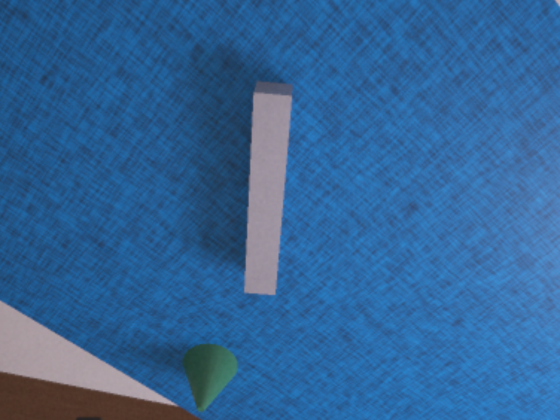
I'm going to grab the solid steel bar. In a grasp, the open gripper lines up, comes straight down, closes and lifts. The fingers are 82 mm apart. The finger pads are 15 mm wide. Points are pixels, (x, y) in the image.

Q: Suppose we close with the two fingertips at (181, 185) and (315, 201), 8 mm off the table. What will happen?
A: It's held firmly, and lifts cleanly.
